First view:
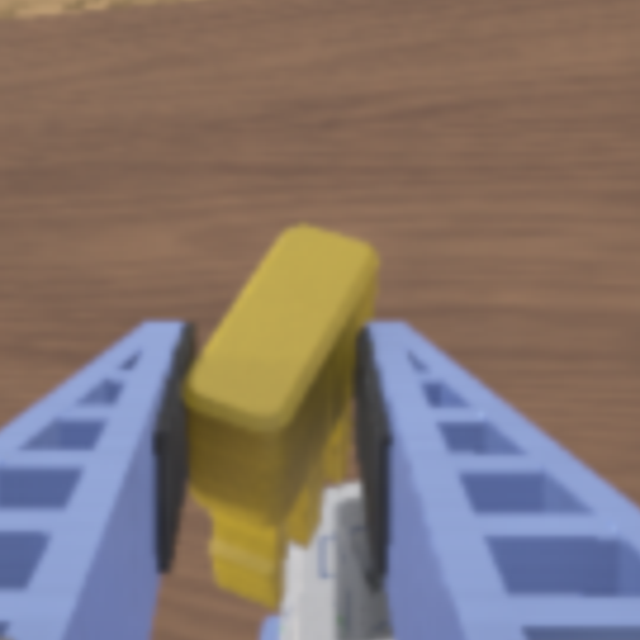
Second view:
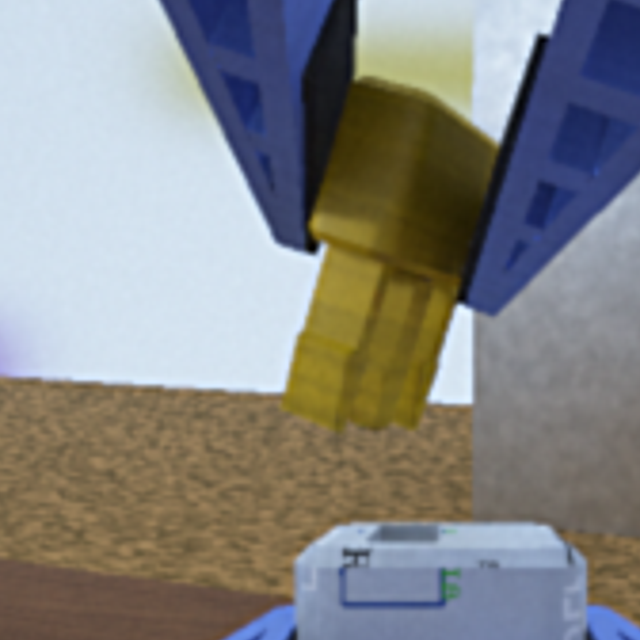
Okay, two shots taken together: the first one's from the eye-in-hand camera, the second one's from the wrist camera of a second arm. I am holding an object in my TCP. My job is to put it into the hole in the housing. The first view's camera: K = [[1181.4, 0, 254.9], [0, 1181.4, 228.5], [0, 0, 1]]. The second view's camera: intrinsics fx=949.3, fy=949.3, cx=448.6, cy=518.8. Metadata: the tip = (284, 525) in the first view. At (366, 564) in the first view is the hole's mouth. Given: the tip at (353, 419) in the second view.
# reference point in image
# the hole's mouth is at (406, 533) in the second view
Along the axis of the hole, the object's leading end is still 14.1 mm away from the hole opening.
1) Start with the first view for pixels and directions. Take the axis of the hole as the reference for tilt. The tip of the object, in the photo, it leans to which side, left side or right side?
left
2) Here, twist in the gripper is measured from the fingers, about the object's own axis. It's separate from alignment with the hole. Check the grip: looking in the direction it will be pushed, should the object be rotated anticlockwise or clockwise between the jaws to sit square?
It should be rotated anticlockwise between the jaws.
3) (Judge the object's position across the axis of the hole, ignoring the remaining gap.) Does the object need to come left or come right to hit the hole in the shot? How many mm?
Right, 7.2 mm
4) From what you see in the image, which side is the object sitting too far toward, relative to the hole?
The left
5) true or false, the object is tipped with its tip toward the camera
false
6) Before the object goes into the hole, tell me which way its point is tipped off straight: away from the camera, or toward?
Away
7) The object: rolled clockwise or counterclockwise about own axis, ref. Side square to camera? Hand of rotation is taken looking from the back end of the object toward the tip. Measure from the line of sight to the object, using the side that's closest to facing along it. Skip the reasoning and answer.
Clockwise
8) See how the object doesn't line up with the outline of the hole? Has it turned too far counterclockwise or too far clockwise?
clockwise
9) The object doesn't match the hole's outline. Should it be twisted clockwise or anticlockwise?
anticlockwise
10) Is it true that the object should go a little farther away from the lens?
Yes
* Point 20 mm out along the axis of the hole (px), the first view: (319, 450)
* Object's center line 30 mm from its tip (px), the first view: (285, 352)
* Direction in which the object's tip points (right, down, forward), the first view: [0.01, 0.74, 0.67]
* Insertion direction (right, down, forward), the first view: [0.32, 0.81, 0.50]
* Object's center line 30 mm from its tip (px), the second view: (429, 169)
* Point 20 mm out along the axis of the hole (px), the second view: (405, 373)
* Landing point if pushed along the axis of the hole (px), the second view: (354, 536)
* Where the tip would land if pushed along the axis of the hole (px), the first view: (319, 603)
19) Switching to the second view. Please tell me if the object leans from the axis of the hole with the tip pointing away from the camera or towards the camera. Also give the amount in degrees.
Away, 11°
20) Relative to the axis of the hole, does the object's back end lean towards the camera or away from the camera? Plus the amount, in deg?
Towards, 11°
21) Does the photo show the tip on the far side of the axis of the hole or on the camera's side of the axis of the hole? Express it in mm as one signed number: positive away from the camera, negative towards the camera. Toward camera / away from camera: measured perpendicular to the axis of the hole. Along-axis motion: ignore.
-4.3
